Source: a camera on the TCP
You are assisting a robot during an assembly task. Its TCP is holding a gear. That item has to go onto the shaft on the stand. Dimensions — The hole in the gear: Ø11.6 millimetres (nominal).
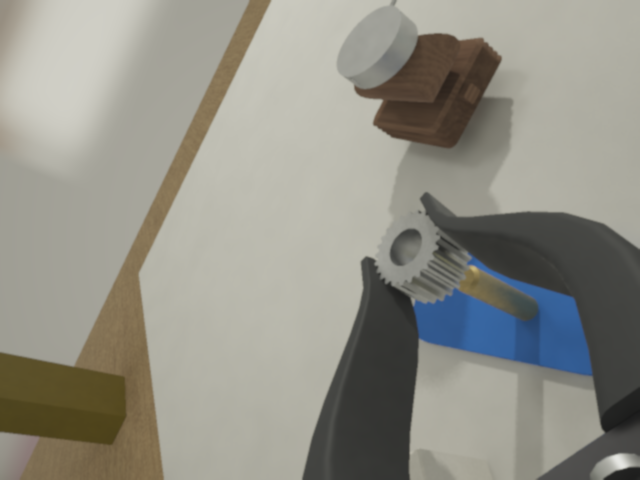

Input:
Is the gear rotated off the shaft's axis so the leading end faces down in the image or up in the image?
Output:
down
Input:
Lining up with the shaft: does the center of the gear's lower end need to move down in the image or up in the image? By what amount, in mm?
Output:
0.8 mm up
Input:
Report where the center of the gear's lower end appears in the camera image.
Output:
[436, 266]
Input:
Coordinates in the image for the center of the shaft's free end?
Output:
[464, 277]
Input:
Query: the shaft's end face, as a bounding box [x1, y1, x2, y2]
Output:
[456, 267, 474, 287]
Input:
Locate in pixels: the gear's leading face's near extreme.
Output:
[461, 278]
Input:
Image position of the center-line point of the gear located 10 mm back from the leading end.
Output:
[414, 252]
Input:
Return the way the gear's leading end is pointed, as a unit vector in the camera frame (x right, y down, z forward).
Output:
[0.75, 0.41, 0.52]
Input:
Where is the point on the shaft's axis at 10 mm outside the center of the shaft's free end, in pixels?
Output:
[444, 267]
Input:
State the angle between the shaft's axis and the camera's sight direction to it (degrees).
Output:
41
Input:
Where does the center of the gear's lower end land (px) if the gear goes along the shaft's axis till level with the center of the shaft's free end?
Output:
[462, 279]
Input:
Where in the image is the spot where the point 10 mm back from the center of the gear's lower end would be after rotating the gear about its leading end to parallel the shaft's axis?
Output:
[413, 254]
